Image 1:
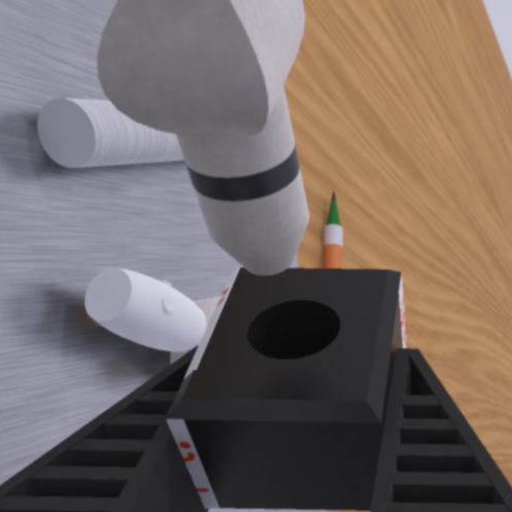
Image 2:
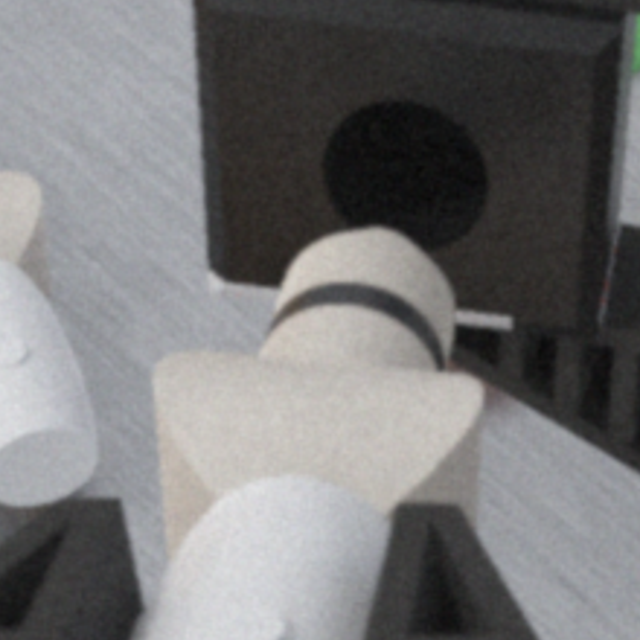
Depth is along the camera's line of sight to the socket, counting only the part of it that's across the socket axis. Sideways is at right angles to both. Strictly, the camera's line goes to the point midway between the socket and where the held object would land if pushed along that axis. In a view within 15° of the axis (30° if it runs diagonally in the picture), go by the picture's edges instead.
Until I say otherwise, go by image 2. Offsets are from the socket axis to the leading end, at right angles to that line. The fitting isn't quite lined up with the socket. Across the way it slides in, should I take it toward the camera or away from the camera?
toward
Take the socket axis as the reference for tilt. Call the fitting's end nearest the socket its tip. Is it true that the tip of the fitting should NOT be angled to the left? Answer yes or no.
yes
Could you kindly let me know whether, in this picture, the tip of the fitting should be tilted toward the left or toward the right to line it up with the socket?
The tip should be tilted toward the right.
